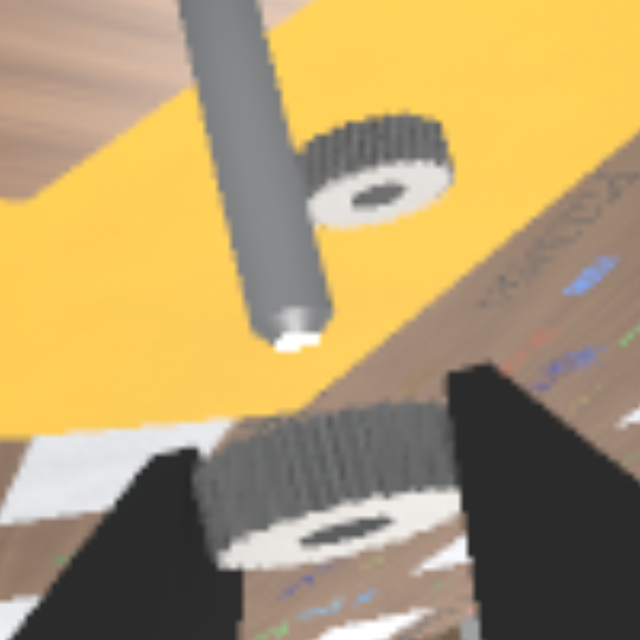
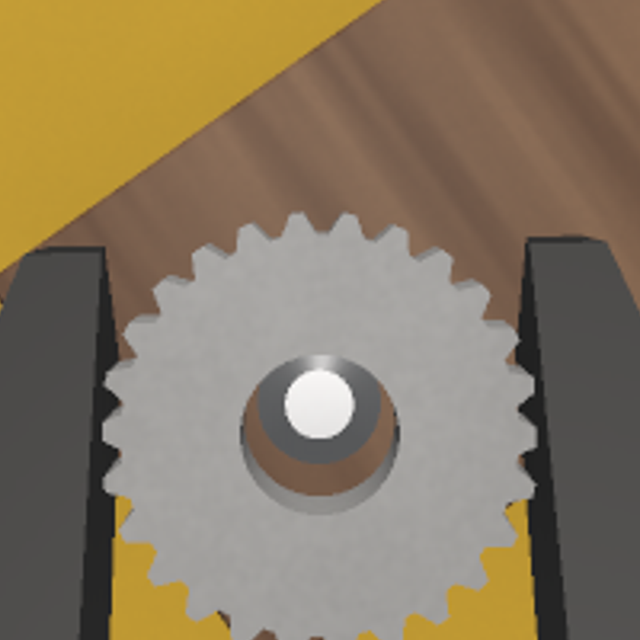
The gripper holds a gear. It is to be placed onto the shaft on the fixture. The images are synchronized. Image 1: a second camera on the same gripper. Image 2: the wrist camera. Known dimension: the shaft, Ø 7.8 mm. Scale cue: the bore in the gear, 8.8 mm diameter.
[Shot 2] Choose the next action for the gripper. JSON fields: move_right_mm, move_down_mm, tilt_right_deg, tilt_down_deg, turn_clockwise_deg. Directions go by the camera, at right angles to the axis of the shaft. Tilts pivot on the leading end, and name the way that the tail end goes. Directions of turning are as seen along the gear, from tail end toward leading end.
{"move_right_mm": 0.0, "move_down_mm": 0.0, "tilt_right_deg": 0, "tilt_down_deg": 0, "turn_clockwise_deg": 0}
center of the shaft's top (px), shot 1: (297, 340)
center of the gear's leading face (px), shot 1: (324, 446)
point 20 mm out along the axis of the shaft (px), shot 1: (351, 551)
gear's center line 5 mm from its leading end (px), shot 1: (338, 500)
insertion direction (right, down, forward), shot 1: [-0.27, -0.89, 0.37]
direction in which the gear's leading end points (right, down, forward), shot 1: [-0.27, -0.89, 0.36]
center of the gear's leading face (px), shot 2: (319, 420)
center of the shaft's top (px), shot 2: (319, 404)
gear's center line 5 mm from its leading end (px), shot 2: (319, 429)
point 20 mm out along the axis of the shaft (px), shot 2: (320, 438)
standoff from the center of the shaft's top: 10.2 mm
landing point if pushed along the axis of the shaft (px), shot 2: (319, 404)
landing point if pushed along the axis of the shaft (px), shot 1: (297, 340)
